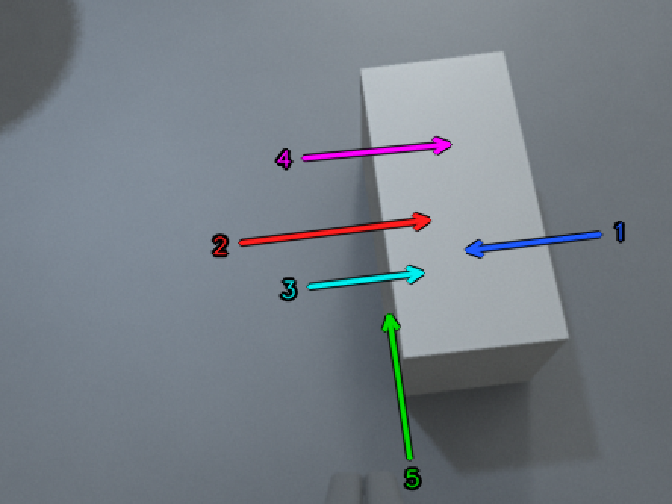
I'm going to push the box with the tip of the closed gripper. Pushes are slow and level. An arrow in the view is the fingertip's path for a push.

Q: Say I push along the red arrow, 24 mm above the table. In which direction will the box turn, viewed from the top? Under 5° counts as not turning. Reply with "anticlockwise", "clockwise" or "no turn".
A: no turn
